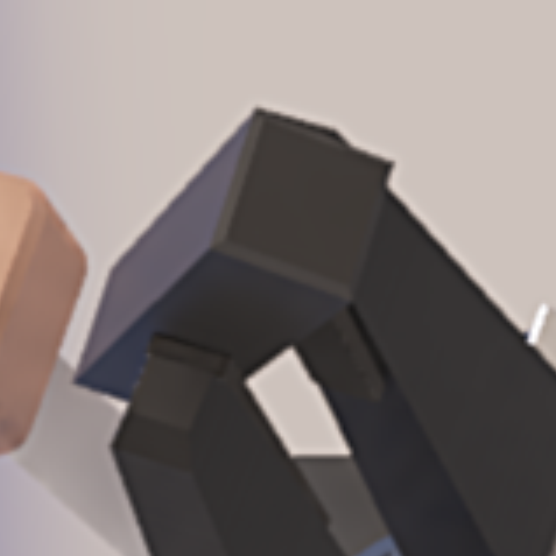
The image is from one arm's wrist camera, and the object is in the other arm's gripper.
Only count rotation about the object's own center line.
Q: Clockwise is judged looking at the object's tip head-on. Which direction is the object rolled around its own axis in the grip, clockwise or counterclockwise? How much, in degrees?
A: 5° counterclockwise

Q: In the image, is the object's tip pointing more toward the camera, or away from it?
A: Toward

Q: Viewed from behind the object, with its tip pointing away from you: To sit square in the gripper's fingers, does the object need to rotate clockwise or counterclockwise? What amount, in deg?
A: 5° counterclockwise
